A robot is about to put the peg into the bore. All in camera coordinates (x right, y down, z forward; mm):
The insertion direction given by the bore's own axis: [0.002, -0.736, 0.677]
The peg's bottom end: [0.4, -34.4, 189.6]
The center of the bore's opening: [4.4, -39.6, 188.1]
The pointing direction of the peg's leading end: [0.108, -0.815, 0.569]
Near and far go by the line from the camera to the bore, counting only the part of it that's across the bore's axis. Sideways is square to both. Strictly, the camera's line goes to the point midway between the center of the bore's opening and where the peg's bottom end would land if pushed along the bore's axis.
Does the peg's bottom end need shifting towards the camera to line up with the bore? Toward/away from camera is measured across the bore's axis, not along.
yes
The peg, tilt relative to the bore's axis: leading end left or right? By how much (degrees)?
6° right
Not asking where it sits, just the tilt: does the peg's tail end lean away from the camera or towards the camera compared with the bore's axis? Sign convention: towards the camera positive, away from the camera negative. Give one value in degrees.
-8
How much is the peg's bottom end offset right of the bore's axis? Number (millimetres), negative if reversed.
-4.1
